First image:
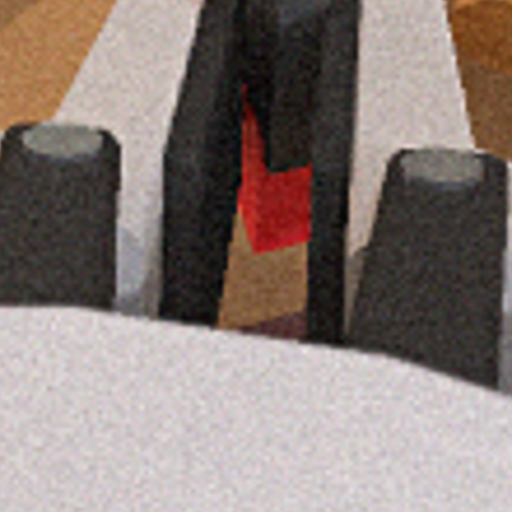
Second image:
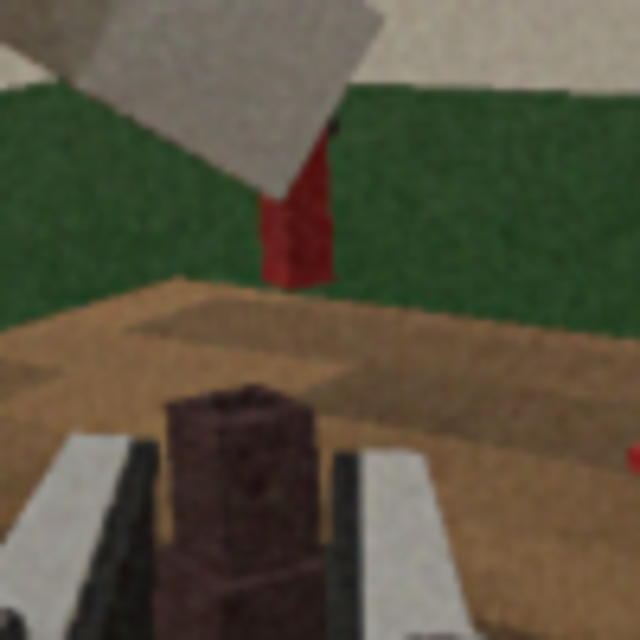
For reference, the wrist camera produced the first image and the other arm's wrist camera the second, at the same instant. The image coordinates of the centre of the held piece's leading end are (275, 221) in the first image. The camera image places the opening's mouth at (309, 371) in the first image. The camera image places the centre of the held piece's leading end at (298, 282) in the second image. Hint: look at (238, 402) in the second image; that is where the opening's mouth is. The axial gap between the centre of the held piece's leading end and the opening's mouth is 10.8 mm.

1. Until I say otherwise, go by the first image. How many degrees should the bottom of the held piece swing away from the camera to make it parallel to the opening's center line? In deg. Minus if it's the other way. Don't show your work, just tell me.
0
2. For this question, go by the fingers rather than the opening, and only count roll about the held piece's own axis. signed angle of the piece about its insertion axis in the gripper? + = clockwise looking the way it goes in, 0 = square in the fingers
-21°
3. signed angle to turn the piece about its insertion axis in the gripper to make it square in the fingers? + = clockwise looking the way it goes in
+21°
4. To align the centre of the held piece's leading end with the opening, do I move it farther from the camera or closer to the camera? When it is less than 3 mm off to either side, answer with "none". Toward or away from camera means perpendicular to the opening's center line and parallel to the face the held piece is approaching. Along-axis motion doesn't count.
closer
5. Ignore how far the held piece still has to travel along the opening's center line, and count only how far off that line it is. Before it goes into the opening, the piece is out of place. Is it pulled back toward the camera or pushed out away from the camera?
Pushed out
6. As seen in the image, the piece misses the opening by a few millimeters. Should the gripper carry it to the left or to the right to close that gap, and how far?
To the right, 3.6 mm
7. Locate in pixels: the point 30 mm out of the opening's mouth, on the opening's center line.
(325, 178)
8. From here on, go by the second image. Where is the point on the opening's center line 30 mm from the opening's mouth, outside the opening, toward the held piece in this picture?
(219, 103)
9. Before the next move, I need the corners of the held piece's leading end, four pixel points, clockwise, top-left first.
(263, 282), (307, 274), (334, 282), (290, 290)
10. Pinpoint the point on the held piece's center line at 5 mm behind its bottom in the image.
(295, 233)
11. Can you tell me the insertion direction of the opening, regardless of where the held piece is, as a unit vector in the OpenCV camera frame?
[0.07, 0.99, 0.14]
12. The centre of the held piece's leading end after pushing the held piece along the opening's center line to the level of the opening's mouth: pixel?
(304, 386)
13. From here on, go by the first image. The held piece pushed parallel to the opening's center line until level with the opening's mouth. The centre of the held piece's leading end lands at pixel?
(272, 286)
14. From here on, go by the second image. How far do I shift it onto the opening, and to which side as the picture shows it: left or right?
6.7 mm to the left
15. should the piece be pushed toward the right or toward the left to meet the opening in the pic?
toward the left
